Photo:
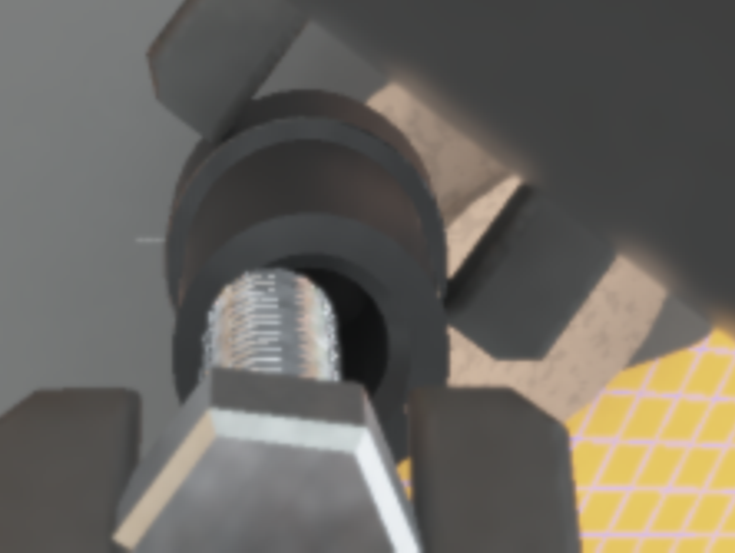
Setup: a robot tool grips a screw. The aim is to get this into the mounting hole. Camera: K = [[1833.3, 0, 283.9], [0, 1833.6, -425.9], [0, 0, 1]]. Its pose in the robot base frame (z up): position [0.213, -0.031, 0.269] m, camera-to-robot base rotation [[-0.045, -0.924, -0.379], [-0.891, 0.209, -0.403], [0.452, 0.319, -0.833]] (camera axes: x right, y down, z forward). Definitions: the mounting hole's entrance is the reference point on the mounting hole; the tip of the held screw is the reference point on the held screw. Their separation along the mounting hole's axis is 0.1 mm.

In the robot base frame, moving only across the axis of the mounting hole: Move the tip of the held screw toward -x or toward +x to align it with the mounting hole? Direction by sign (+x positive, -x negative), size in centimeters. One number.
-0.1
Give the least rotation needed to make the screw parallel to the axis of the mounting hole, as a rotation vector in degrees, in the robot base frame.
[0, 0, 0]
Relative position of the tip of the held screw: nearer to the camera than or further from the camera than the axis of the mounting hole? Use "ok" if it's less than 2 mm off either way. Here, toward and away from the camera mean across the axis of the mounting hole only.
ok
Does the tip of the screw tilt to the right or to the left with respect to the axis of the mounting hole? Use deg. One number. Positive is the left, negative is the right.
0
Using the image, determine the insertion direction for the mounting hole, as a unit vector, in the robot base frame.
[-0.42, -0.39, -0.82]
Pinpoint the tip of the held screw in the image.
x=271, y=331
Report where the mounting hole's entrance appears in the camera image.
x=311, y=354
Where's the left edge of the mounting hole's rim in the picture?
x=232, y=357
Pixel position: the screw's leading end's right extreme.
x=334, y=329
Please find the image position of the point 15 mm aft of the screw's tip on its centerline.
x=271, y=438
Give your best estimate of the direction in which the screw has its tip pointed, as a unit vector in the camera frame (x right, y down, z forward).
[-0.01, 0.04, 1.00]
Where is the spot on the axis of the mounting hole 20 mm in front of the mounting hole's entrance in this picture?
x=319, y=510
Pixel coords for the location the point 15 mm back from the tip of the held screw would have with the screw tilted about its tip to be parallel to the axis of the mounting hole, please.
x=271, y=438
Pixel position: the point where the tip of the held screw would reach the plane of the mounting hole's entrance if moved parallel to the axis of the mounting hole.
x=271, y=330
